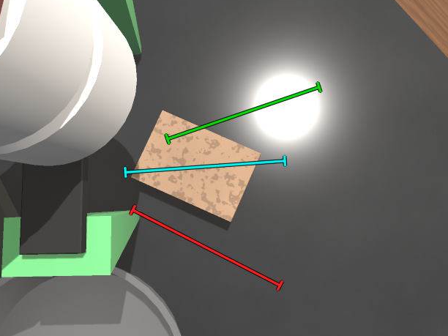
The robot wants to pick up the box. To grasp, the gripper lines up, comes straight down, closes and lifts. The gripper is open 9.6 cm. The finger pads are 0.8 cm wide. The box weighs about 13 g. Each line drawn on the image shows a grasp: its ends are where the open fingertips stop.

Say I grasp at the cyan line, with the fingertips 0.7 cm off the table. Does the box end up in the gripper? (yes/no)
yes
